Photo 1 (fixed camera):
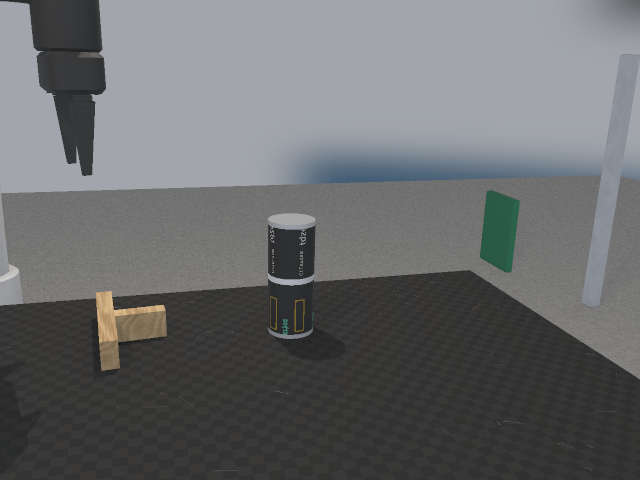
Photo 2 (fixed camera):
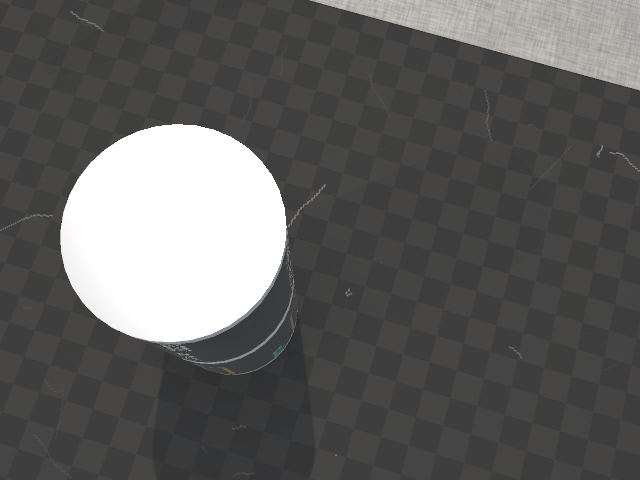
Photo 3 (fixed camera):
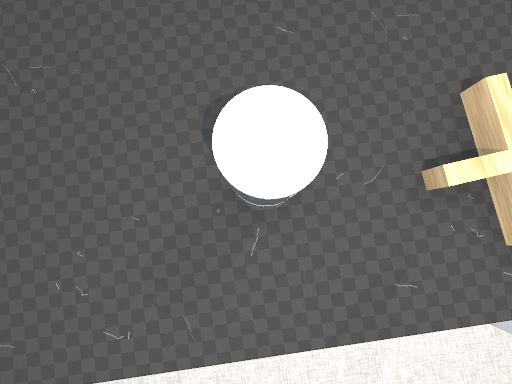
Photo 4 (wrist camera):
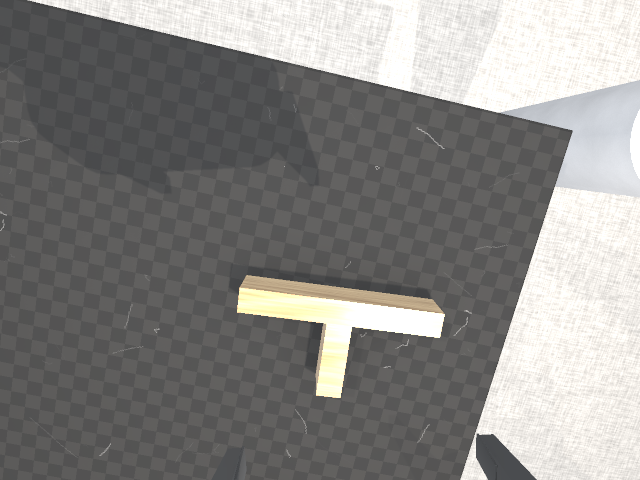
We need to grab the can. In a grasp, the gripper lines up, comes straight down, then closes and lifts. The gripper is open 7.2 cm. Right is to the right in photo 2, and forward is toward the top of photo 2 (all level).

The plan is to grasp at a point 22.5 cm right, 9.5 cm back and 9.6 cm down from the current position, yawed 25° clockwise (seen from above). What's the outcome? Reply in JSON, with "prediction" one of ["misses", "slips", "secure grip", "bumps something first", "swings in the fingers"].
{"prediction": "slips"}
